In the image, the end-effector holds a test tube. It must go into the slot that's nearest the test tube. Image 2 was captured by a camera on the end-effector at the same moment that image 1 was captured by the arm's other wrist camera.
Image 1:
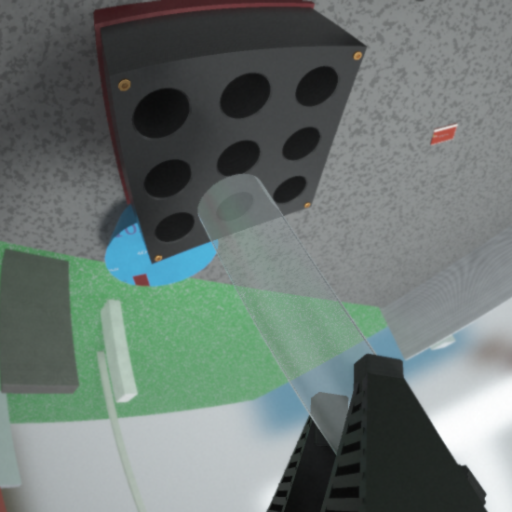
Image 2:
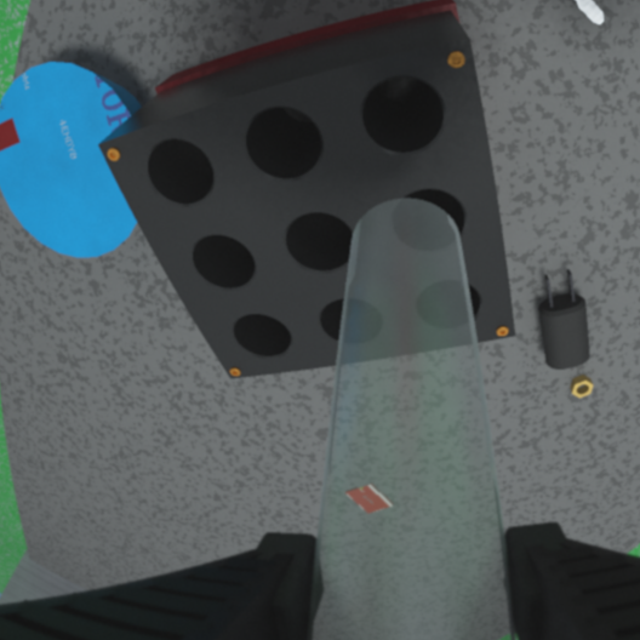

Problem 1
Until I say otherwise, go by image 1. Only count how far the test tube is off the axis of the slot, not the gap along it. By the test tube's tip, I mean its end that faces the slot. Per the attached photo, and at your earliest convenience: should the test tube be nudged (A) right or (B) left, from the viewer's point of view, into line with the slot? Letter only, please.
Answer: B
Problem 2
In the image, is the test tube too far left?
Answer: No
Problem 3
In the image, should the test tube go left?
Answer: Yes
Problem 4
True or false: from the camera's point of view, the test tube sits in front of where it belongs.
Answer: False
